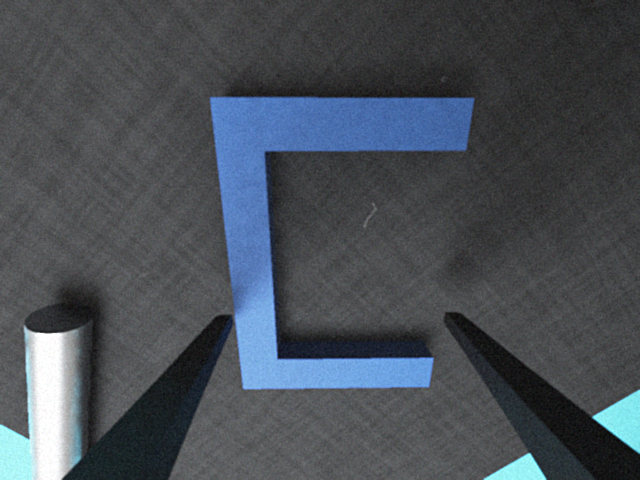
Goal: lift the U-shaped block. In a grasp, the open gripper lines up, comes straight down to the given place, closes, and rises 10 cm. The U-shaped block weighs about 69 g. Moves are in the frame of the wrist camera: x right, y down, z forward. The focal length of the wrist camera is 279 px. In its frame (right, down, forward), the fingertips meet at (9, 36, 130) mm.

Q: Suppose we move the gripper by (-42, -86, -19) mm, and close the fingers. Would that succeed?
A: No
